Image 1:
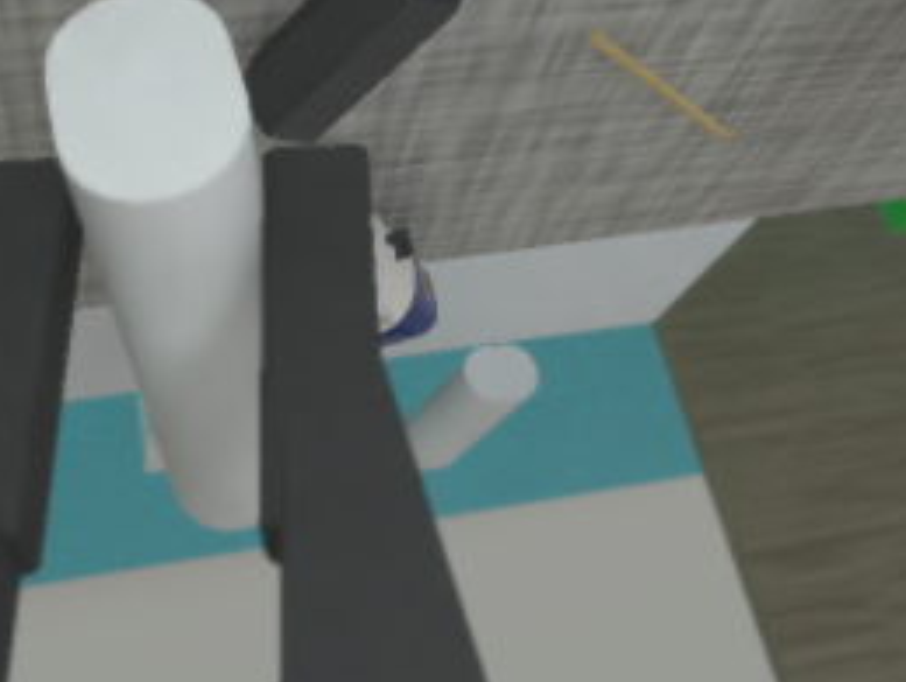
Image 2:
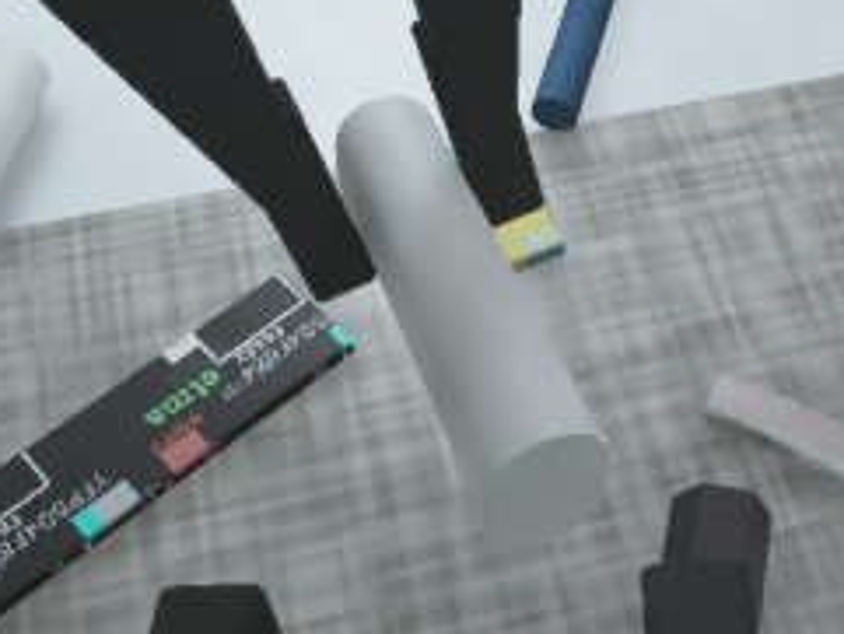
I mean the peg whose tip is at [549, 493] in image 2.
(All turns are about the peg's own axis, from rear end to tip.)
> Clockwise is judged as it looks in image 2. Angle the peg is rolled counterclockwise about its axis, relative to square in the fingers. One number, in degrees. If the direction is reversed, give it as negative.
-15

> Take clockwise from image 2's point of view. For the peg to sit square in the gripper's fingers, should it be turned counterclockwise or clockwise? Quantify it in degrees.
counterclockwise, 15 deg

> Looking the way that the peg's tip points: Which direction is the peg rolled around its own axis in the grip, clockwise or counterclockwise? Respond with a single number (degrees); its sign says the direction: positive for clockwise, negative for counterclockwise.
-15
